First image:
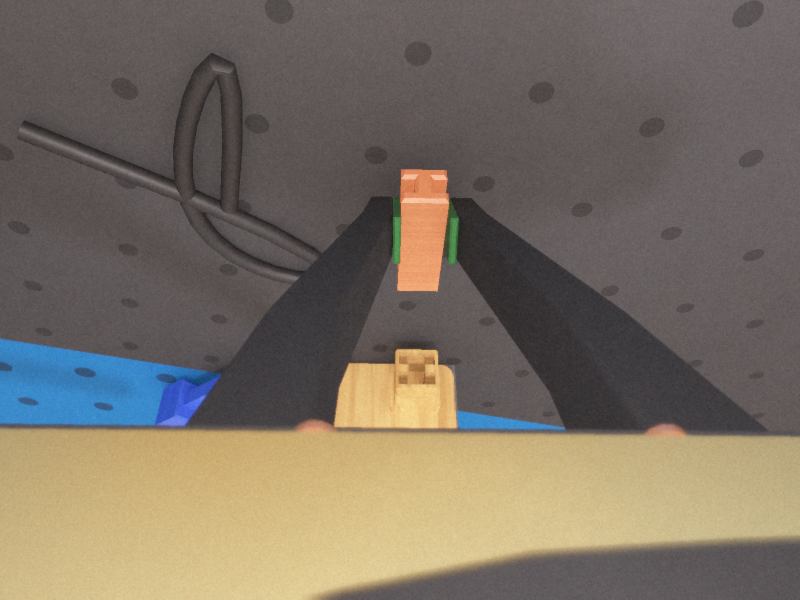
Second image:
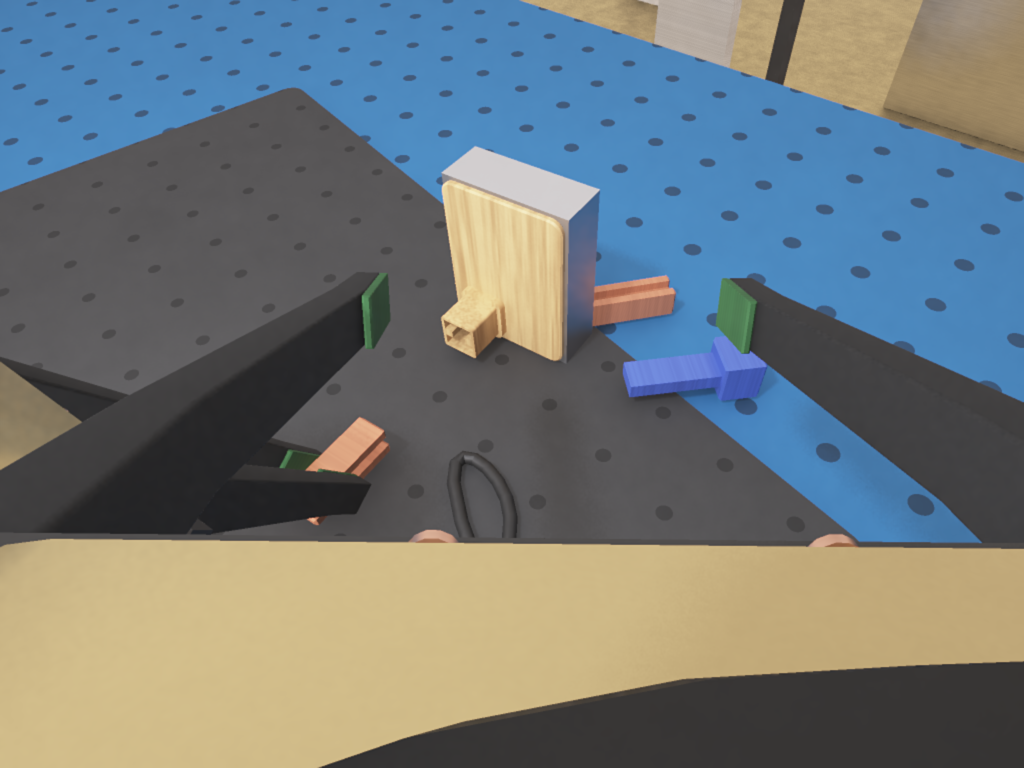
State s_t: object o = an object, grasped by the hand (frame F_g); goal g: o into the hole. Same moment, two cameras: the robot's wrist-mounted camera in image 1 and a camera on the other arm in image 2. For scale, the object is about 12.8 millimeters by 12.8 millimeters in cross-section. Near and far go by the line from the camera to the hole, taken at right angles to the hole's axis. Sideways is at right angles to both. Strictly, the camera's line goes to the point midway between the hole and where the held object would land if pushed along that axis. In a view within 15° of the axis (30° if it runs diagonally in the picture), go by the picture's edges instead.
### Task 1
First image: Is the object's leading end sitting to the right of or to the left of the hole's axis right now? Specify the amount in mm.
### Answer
left, 3.1 mm

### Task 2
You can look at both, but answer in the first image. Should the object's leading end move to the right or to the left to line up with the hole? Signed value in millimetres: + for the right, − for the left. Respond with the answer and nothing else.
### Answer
3.1

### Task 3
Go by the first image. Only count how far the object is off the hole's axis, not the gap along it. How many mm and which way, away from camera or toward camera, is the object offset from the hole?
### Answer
1.7 mm away from the camera.

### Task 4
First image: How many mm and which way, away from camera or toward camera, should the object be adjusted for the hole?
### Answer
1.7 mm toward the camera.

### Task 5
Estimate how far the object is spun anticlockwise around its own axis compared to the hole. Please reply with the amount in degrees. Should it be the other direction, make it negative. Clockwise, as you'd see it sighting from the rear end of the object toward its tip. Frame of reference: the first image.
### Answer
0.2

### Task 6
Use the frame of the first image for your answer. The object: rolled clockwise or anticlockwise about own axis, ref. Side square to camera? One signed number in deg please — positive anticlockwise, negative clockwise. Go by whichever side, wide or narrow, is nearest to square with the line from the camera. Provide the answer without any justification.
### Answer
4.9
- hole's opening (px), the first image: [416, 368]
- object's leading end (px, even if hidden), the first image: [416, 276]
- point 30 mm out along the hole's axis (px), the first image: [421, 327]
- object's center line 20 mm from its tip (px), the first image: [420, 236]
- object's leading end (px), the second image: [376, 432]
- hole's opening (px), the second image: [458, 337]
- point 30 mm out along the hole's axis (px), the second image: [414, 381]
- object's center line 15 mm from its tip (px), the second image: [350, 459]
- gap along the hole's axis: 57.7 mm
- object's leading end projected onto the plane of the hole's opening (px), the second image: [464, 343]
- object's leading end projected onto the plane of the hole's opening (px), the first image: [409, 363]
